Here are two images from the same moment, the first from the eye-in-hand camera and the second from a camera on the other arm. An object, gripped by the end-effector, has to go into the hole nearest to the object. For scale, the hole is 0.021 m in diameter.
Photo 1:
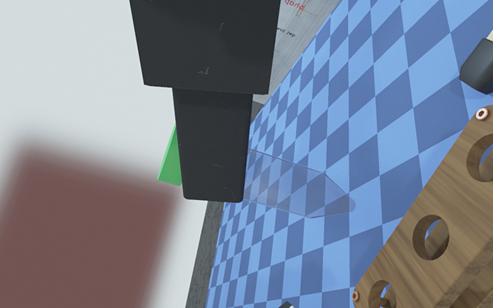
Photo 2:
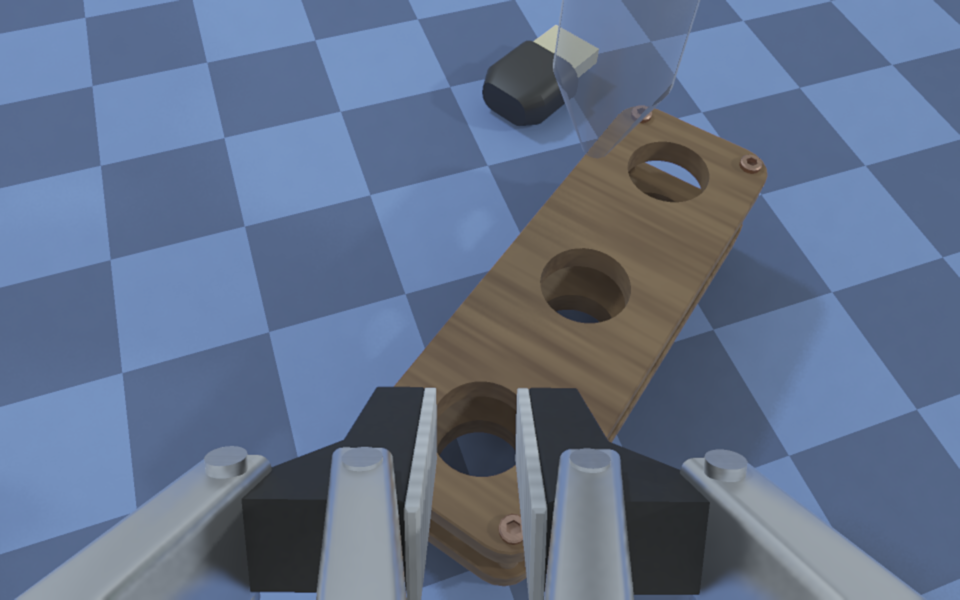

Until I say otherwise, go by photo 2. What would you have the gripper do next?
Move the object 4.2 mm right and 2.9 mm toward the camera. Then slide it straight in.
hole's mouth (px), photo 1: (429, 237)
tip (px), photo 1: (352, 206)
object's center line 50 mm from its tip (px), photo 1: (247, 173)
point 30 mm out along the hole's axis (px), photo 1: (374, 221)
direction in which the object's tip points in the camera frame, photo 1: [0.92, 0.30, 0.25]
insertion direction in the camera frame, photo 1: [0.93, 0.29, 0.24]
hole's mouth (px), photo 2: (585, 284)
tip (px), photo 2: (595, 148)
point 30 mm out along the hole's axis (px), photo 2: (606, 199)
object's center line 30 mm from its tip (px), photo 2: (627, 8)
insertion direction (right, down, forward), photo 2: [-0.02, 0.54, 0.84]
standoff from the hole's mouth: 40.1 mm
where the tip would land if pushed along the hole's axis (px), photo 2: (570, 270)
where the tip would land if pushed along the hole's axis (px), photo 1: (425, 228)
